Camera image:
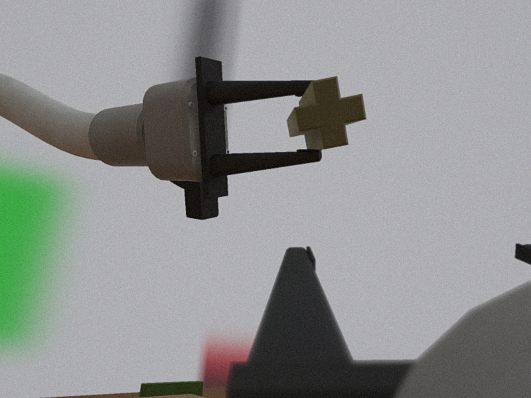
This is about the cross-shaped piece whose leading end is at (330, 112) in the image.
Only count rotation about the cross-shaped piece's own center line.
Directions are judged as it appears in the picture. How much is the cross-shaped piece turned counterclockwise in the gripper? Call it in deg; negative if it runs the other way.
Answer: 9
